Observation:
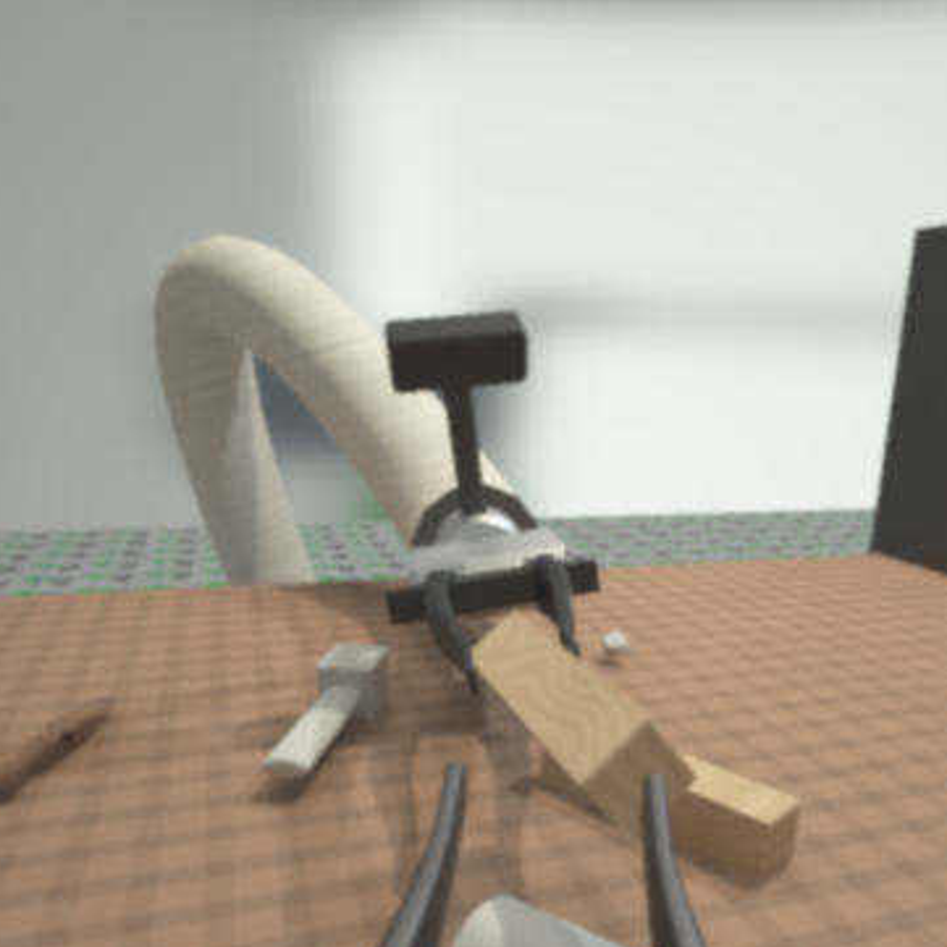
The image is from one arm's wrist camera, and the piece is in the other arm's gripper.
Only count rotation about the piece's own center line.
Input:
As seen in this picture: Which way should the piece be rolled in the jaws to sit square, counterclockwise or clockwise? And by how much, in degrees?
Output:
clockwise, 32°

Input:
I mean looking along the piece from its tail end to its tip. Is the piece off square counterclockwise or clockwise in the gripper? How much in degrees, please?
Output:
clockwise, 32°

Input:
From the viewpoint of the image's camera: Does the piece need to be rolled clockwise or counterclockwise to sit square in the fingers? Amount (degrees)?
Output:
clockwise, 32°
